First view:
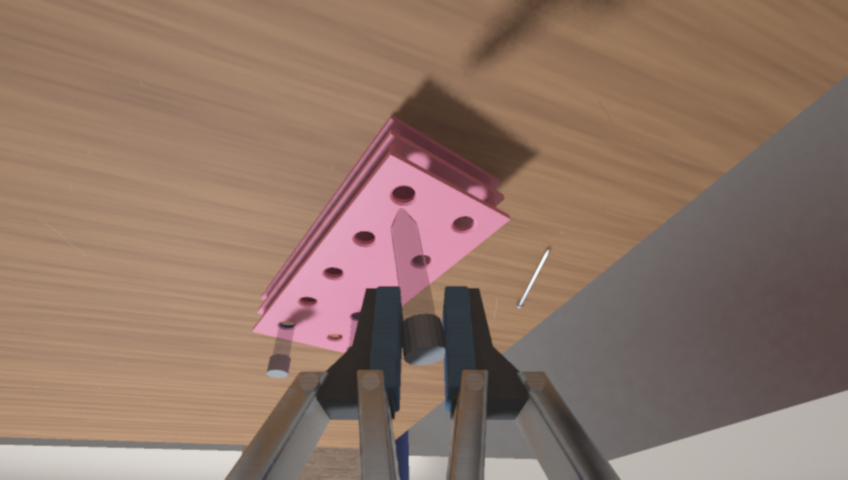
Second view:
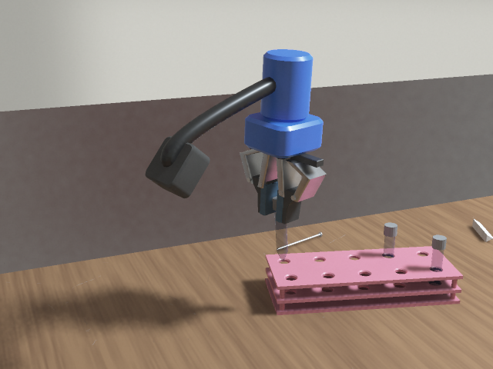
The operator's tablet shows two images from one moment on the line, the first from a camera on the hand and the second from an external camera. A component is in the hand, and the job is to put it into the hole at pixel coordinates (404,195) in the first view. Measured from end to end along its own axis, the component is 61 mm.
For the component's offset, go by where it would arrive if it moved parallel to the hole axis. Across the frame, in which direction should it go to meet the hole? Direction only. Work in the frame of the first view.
right

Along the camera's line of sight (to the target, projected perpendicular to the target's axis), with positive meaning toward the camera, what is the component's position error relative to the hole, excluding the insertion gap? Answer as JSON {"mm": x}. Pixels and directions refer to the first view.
{"mm": 13}

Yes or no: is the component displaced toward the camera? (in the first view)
Yes

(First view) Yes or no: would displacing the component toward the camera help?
No

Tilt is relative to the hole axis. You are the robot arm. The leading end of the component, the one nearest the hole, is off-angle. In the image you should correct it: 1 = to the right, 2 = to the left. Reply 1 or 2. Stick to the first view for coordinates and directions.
1
